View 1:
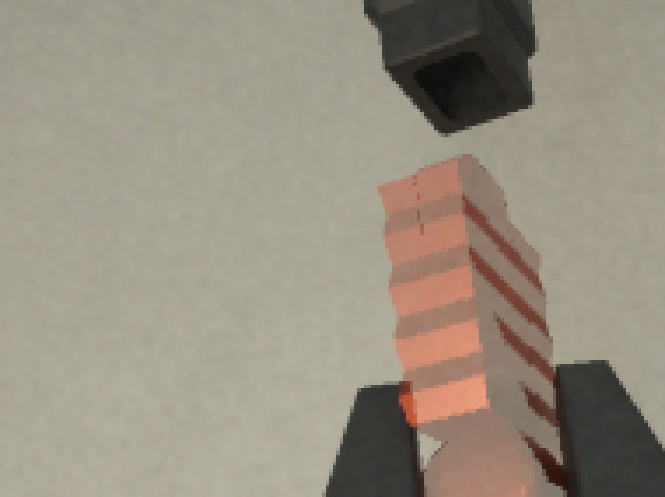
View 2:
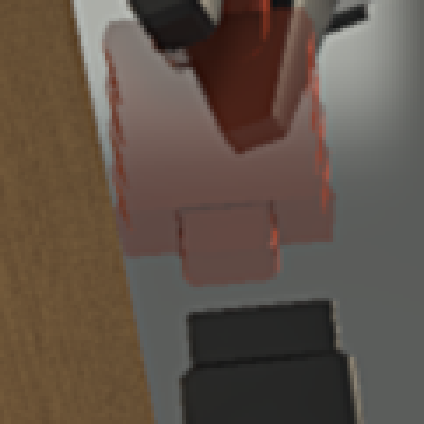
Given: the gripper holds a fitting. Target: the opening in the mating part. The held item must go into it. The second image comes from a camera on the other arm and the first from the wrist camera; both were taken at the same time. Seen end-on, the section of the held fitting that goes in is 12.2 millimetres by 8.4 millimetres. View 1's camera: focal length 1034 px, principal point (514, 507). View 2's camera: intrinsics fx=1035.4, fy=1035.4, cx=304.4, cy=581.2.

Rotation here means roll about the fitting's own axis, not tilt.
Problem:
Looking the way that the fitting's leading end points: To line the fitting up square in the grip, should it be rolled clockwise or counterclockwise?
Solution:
clockwise

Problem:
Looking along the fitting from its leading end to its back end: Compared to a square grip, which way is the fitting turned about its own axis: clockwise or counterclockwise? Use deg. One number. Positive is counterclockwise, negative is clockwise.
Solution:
-22
